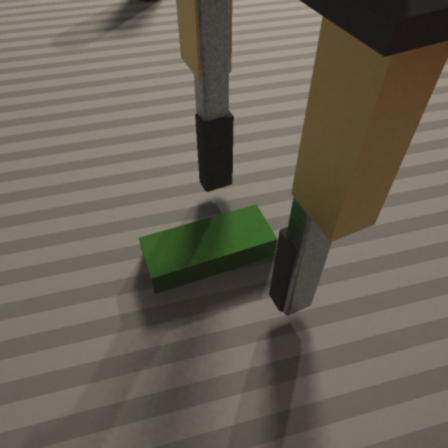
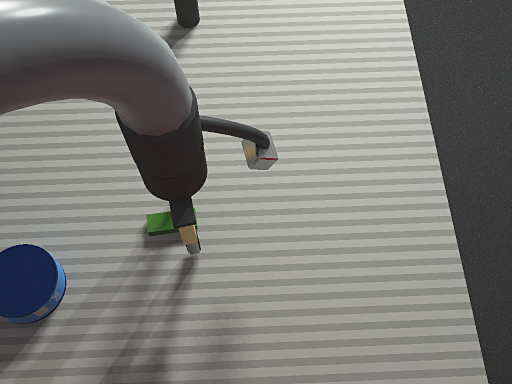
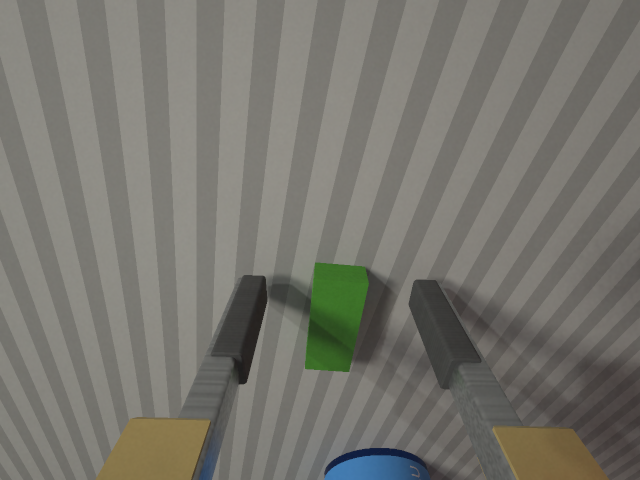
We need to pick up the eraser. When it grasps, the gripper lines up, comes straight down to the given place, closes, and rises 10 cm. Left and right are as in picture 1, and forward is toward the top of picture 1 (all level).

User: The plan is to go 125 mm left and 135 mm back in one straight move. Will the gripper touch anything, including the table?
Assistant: Yes.
